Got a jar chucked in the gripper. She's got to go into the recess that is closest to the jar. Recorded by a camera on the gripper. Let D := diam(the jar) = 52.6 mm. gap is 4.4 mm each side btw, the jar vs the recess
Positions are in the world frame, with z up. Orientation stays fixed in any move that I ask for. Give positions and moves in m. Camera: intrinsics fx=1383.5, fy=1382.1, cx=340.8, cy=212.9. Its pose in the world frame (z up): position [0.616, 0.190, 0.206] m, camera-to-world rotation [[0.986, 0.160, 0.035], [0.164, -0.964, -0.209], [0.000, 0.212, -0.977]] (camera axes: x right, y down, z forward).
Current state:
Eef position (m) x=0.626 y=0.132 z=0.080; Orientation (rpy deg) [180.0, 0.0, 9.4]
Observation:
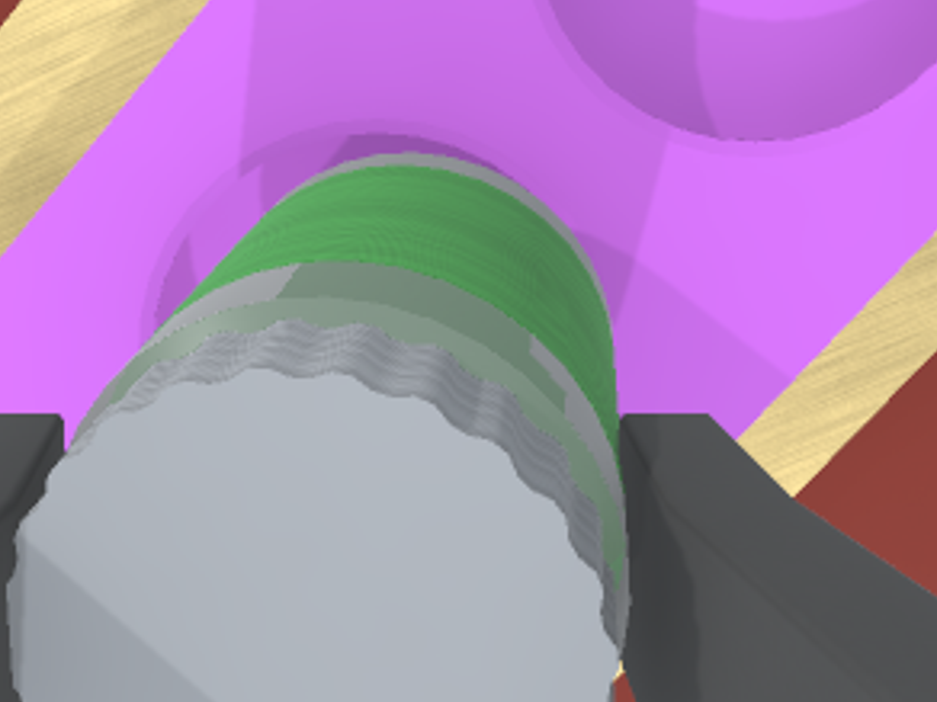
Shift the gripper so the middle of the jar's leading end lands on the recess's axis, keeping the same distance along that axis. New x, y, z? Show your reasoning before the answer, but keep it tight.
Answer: Now at x=0.626 y=0.132 z=0.080
Move by x=-0.004 y=-0.004 z=0.000
x: 0.626 - 0.004 = 0.622
y: 0.132 - 0.004 = 0.128
z: 0.080 + 0.000 = 0.080
Answer: x=0.622 y=0.128 z=0.080
